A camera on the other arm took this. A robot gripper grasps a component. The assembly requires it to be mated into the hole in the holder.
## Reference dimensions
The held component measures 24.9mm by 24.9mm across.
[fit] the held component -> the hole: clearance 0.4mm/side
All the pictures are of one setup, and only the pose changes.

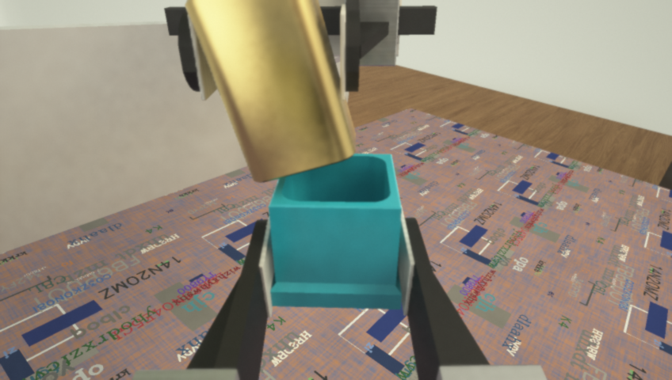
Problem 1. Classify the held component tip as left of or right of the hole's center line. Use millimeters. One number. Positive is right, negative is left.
-7.2
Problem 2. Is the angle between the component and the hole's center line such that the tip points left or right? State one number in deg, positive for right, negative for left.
+16
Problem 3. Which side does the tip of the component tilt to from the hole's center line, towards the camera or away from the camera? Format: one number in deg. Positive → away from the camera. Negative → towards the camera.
-8
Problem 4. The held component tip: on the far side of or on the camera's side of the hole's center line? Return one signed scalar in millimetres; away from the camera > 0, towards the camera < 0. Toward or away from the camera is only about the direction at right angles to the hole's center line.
+1.2
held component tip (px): [307, 156]
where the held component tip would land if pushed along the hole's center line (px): [308, 174]
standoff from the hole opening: 5.1 mm

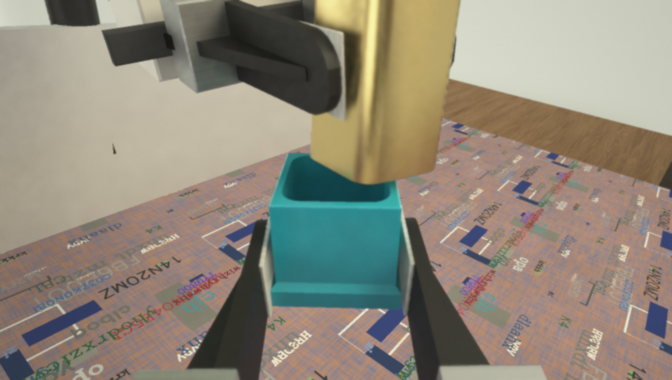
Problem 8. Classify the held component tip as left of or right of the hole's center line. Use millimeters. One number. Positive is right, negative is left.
+8.5
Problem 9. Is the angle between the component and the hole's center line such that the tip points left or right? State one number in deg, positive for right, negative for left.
-3
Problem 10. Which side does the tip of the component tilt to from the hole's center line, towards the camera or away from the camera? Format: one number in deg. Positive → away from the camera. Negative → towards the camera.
-6
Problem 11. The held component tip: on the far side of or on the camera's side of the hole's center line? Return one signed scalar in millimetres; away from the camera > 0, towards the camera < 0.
+2.0
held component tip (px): [371, 162]
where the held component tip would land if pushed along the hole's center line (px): [370, 173]
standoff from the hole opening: 2.9 mm

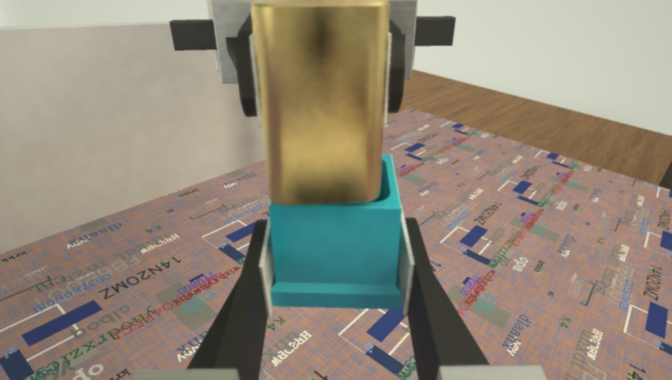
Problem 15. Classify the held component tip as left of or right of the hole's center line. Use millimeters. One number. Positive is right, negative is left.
-3.4
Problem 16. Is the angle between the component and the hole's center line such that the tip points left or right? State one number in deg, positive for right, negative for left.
0
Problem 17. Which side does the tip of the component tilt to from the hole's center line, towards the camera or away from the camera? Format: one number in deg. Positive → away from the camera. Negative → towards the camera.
0
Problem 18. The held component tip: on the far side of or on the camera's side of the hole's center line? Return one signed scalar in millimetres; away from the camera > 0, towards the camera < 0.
-4.7
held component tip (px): [323, 178]
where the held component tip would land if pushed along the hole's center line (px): [323, 185]
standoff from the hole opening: 1.7 mm

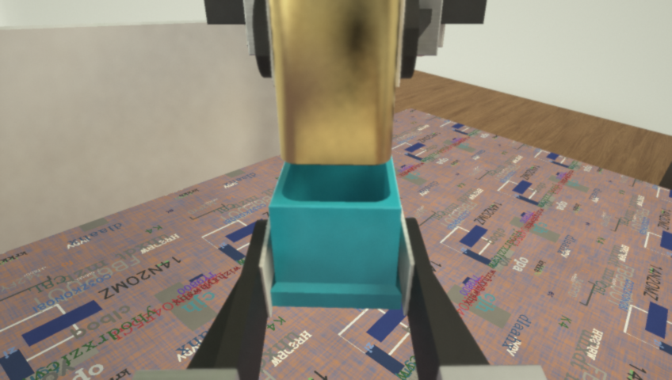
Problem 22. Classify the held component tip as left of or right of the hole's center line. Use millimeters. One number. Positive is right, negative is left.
0.0
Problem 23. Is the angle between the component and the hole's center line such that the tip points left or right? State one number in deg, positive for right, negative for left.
0
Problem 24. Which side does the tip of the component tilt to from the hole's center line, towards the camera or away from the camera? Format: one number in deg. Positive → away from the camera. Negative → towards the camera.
0
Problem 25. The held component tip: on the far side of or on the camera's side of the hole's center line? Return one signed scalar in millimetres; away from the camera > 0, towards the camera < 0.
0.0
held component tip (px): [337, 144]
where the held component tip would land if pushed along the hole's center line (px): [337, 176]
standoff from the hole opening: 8.7 mm

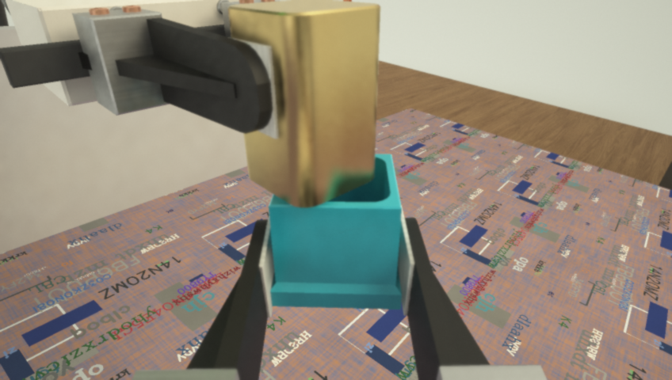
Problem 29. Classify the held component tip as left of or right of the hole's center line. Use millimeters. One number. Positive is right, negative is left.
-6.5
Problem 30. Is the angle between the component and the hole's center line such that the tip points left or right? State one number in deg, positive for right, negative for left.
0
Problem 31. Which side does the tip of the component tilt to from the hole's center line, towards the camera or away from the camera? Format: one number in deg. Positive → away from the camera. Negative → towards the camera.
0
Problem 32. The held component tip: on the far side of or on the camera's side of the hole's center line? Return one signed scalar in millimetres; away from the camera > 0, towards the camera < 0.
-0.4
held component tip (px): [311, 176]
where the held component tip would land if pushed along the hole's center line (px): [311, 177]
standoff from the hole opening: 0.2 mm

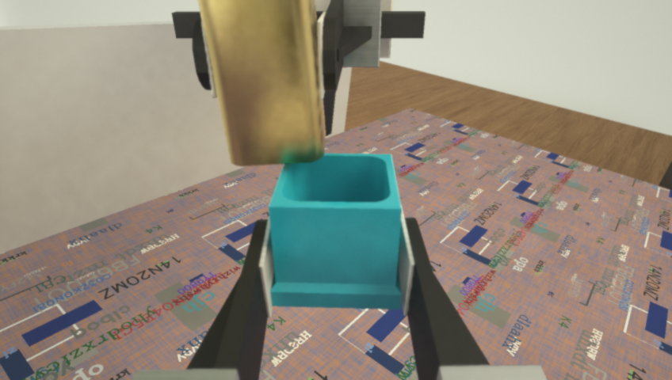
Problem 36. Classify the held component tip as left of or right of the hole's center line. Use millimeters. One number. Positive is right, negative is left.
-14.6
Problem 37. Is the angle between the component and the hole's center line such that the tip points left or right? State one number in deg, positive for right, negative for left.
+3
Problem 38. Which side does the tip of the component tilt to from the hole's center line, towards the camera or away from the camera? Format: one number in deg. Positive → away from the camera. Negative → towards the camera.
0
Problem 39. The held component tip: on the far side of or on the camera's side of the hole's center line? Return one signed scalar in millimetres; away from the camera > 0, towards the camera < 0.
+15.8
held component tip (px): [281, 146]
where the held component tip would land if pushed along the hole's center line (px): [281, 153]
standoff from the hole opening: 2.1 mm

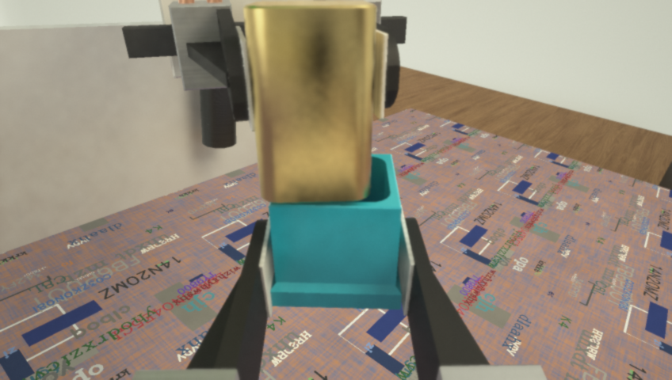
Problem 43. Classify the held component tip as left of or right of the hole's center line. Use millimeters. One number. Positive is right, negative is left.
-5.4
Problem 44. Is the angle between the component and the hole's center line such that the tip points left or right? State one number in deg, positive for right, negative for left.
0
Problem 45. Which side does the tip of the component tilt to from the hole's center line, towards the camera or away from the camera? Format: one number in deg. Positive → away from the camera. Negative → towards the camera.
-2
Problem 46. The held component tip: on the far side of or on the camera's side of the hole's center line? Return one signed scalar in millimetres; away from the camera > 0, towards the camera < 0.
-2.9
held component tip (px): [315, 179]
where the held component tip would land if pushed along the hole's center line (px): [315, 181]
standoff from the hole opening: 0.7 mm
